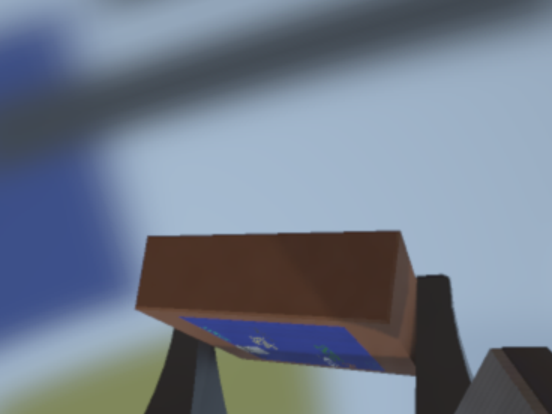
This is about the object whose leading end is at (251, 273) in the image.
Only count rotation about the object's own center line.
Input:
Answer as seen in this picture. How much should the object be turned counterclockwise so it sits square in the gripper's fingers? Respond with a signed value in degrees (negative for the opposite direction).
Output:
5
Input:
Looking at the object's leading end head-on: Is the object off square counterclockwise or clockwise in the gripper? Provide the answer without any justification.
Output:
clockwise
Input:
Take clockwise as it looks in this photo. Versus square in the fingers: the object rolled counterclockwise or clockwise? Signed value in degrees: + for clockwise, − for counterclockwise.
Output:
5
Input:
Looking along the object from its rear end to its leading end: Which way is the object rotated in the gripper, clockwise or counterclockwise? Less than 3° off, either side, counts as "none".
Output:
counterclockwise
